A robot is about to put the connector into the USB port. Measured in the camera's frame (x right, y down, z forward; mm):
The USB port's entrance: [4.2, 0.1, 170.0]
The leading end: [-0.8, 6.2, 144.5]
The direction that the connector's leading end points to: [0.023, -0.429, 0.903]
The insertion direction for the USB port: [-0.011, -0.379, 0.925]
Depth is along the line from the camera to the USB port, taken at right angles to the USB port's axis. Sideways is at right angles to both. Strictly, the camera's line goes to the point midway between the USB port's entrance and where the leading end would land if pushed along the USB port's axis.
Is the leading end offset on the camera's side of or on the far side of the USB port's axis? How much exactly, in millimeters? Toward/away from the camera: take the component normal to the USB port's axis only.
camera's side, 4.3 mm
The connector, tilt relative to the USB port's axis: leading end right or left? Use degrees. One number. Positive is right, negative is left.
2
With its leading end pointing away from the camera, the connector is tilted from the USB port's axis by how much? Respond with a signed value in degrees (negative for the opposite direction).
-3
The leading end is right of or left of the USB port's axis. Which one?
left
